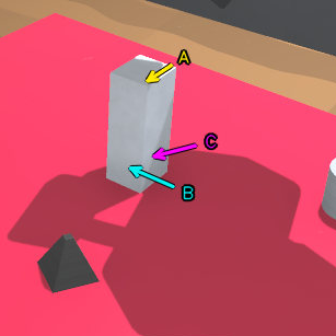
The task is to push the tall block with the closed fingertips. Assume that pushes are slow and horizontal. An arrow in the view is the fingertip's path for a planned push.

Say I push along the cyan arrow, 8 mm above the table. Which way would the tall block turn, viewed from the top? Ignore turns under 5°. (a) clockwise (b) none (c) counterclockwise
a
